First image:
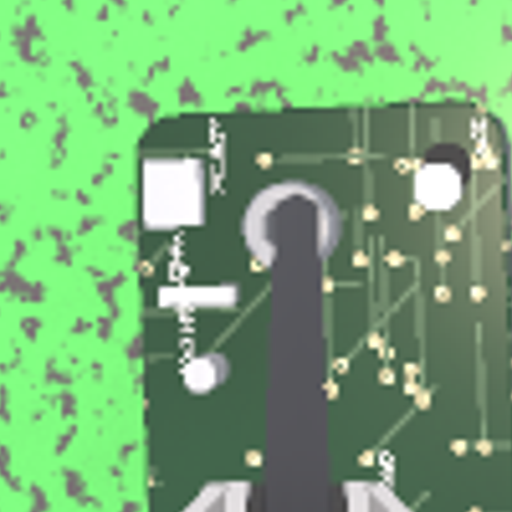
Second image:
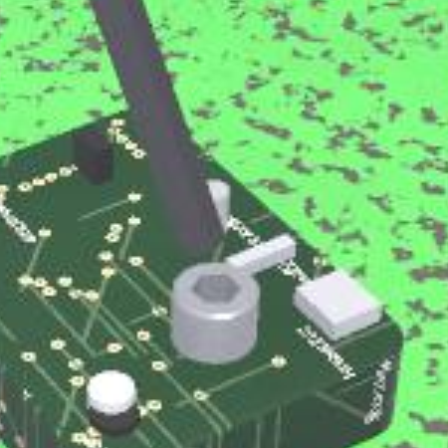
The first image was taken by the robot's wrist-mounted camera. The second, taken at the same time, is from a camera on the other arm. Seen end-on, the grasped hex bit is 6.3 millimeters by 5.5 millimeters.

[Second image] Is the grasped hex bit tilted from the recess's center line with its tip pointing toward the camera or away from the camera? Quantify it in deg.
Toward, 10°
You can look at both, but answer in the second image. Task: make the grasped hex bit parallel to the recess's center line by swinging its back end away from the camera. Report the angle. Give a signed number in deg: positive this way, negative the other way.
-10
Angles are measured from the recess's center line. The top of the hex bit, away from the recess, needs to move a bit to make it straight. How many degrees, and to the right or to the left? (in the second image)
19° to the right
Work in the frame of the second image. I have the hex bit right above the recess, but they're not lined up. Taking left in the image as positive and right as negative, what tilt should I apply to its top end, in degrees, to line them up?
-19°
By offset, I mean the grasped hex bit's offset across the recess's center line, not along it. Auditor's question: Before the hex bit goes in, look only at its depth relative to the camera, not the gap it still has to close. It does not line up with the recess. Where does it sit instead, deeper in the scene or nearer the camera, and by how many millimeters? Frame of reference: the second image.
Nearer the camera, 3.6 mm
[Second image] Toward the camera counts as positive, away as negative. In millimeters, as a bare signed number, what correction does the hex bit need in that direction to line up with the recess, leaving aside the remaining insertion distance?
-3.6
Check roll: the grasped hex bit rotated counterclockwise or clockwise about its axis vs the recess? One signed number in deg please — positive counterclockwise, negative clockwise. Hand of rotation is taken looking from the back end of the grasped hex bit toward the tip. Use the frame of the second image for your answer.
-4
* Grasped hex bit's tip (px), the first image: x=296, y=214
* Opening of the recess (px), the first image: x=286, y=227
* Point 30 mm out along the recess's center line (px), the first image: x=232, y=235
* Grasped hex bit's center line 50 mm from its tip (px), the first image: x=296, y=397
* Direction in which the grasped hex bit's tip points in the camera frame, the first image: [0.00, -0.32, 0.95]
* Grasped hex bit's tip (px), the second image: x=204, y=246
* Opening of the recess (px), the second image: x=215, y=288
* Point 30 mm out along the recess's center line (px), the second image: x=225, y=109
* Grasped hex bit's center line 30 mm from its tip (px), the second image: x=132, y=46
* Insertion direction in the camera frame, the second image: [0.09, 0.73, 0.68]
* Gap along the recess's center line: 10.3 mm
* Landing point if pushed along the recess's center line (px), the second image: x=201, y=305
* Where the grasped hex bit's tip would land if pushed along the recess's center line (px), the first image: x=312, y=212
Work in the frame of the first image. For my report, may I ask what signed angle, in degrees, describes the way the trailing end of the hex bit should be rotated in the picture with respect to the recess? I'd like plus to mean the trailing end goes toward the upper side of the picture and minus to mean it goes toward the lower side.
+19°
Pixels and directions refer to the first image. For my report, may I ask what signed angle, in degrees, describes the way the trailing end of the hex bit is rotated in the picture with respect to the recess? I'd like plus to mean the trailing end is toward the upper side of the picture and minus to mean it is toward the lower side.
-19°
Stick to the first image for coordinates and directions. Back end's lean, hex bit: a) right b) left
a
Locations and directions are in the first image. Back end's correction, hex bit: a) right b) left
b
